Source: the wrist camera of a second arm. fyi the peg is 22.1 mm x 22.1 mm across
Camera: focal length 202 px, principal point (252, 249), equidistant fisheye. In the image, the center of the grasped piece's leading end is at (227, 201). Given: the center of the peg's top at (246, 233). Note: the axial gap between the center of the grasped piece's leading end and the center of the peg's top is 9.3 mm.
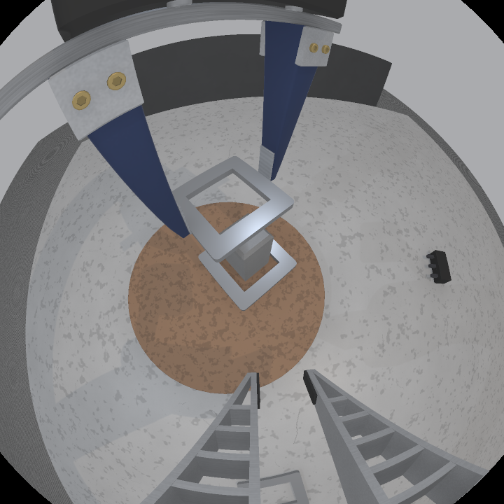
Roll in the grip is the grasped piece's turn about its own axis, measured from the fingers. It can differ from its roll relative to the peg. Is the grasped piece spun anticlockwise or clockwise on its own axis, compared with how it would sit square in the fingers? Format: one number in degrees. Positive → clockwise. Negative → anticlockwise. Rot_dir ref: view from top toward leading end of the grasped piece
0

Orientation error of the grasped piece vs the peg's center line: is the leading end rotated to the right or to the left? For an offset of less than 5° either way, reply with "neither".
neither

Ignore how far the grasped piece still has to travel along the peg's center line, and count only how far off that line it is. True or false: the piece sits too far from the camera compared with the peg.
True

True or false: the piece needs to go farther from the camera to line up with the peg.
False

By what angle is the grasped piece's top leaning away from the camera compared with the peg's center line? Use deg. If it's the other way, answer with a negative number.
0

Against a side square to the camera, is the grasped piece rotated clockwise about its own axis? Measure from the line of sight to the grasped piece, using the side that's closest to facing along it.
No
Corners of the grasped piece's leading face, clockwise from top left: (166, 200), (235, 159), (294, 206), (217, 264)
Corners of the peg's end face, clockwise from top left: (223, 231), (248, 214), (269, 234), (244, 254)
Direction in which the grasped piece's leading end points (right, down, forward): [-0.01, 0.44, 0.90]
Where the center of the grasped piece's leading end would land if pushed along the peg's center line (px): (228, 211)
